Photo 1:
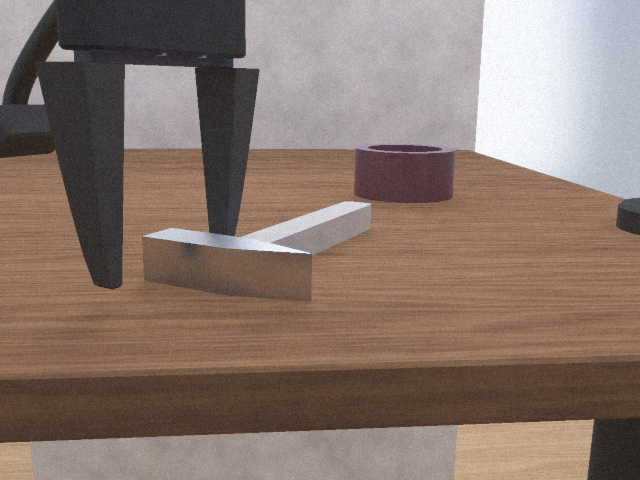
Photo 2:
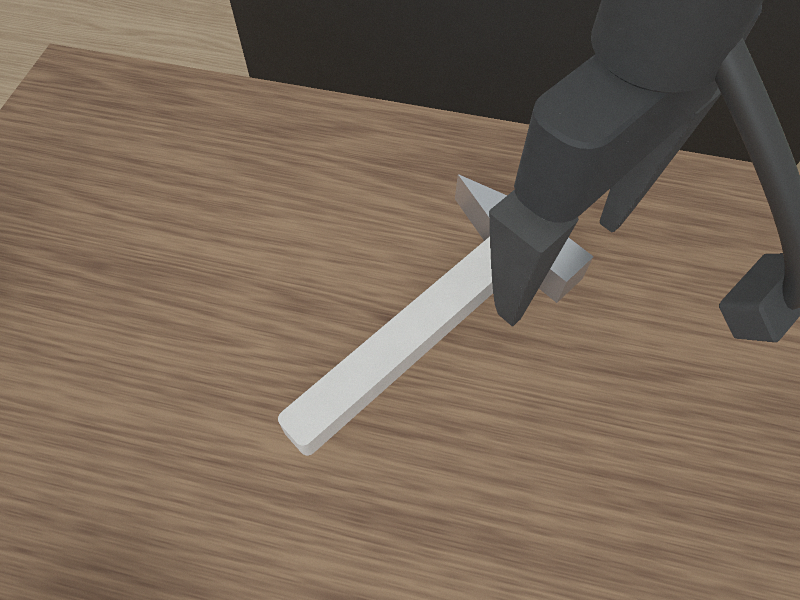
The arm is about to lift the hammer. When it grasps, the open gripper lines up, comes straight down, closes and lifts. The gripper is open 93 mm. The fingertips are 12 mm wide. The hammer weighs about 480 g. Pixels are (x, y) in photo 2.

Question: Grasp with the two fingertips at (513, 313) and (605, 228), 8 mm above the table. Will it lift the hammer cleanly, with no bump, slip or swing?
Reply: Yes.
